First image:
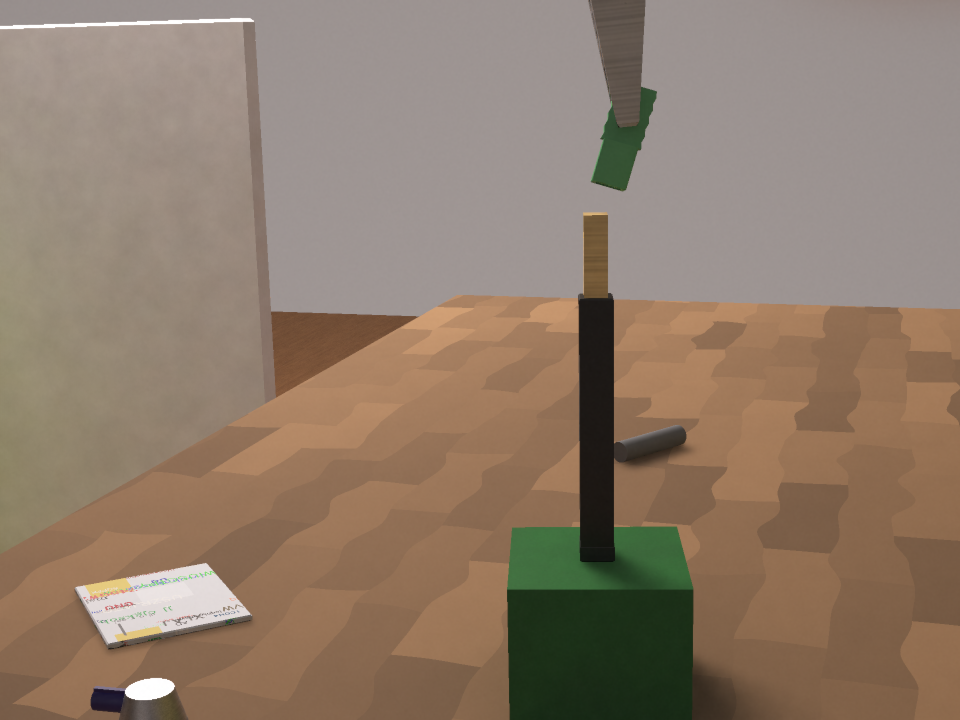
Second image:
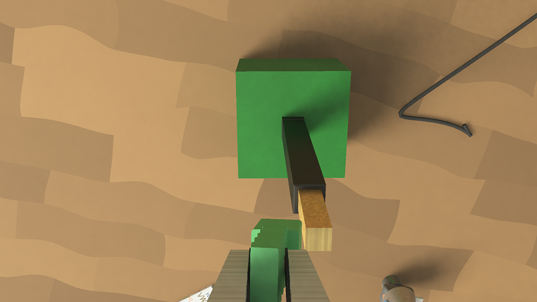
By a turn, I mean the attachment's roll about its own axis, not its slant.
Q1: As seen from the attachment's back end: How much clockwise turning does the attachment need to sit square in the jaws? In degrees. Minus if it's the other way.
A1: -1
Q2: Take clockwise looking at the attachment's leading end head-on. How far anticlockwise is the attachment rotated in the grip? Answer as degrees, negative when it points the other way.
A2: +1
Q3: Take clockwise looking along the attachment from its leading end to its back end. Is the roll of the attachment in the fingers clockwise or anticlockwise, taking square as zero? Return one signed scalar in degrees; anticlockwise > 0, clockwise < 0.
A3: +1
